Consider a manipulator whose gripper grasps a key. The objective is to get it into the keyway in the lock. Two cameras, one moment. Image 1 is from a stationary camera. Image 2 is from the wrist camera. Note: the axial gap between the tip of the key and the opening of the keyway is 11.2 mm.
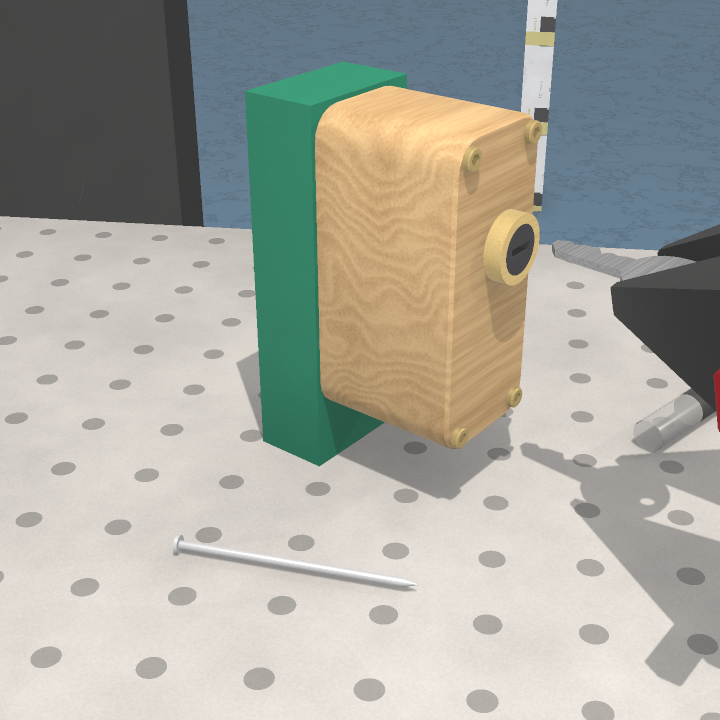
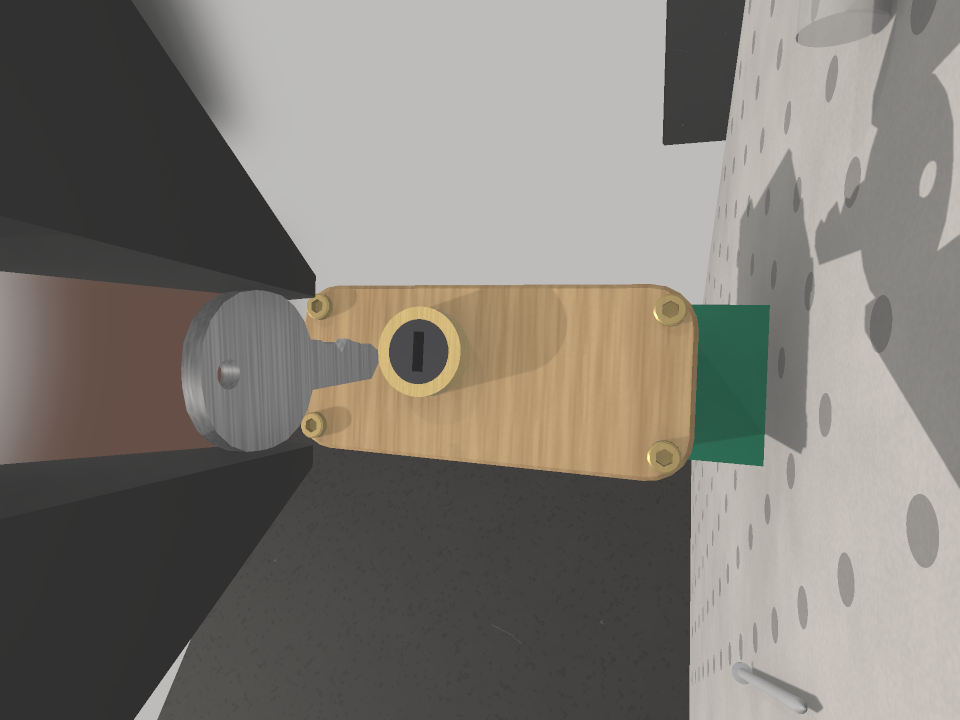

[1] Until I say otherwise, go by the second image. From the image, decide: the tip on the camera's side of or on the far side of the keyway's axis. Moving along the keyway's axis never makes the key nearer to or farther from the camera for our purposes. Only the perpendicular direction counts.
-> far side
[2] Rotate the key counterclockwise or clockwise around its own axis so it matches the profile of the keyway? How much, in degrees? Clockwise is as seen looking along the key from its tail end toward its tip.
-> 2° clockwise
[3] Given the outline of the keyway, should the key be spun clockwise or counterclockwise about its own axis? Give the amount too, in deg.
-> 2° clockwise
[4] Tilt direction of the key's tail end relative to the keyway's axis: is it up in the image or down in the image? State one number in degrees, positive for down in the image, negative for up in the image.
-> 5
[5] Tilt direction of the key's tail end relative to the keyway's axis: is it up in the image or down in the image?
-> down
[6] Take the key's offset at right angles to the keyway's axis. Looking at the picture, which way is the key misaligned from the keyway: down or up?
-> Down
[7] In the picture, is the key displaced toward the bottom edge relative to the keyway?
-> Yes
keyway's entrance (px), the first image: (520, 249)
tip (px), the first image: (554, 245)
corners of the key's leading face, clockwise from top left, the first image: (552, 243), (557, 240), (557, 247), (551, 250)
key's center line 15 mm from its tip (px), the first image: (603, 260)
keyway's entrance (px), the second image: (418, 351)
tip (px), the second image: (373, 356)
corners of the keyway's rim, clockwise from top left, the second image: (413, 331), (424, 331), (422, 371), (411, 371)
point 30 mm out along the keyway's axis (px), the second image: (342, 344)
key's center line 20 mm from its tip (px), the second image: (314, 363)
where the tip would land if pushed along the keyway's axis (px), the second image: (398, 358)
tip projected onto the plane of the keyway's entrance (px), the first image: (518, 235)
